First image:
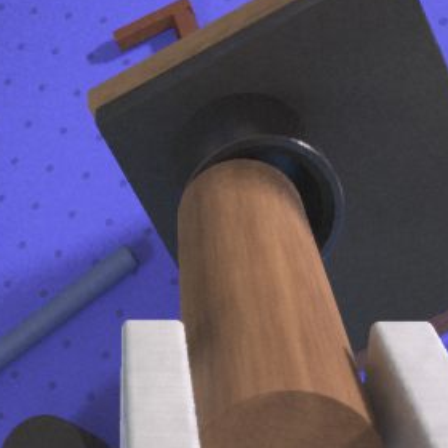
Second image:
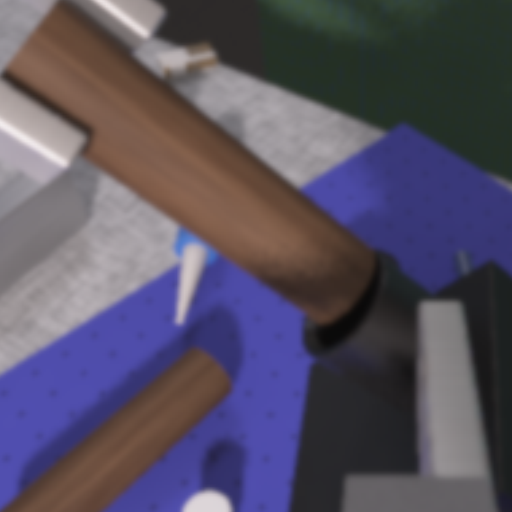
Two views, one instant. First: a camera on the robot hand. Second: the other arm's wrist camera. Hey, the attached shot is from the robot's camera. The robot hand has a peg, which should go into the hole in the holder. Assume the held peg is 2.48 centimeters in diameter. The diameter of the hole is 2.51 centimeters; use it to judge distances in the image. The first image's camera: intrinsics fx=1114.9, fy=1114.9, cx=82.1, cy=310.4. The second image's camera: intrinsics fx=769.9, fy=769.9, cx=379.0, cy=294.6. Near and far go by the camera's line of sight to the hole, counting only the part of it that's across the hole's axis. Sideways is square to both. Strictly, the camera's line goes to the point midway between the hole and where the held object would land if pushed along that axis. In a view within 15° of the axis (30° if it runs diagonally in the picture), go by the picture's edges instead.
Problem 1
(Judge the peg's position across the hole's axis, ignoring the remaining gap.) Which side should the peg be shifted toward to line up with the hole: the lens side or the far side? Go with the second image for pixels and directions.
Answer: the lens side

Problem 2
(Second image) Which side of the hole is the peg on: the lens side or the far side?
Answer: the far side

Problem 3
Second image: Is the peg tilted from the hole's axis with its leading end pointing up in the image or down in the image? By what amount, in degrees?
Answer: 2.5 degrees down

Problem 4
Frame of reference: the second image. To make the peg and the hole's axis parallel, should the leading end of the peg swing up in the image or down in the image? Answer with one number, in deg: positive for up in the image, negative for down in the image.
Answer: 2.5

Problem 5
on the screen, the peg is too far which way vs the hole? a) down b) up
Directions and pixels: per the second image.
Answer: b

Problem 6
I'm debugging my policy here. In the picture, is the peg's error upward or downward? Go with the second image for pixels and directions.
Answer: Upward

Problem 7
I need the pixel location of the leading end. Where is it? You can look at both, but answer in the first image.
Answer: [240, 219]

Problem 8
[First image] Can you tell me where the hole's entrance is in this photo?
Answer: [261, 215]

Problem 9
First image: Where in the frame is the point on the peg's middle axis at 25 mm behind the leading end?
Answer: [248, 268]

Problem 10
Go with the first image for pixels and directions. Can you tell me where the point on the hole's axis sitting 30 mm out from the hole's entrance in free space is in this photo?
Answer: [283, 274]

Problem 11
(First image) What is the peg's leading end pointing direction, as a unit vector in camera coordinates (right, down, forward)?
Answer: [0.07, -0.42, 0.90]

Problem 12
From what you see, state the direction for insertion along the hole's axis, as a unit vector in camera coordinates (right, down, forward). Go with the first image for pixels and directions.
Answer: [0.02, -0.42, 0.91]

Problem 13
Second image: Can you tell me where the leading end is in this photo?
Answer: [341, 283]

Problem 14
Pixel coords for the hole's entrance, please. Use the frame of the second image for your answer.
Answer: [341, 302]

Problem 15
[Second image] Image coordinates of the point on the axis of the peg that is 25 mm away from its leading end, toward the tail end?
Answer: [269, 228]

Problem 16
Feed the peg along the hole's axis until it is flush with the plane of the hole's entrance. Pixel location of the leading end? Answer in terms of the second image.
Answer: [348, 287]

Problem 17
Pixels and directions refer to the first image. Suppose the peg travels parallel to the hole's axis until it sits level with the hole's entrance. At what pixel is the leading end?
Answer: [238, 215]

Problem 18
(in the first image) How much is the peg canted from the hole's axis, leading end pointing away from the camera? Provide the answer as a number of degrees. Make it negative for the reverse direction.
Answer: 1.0
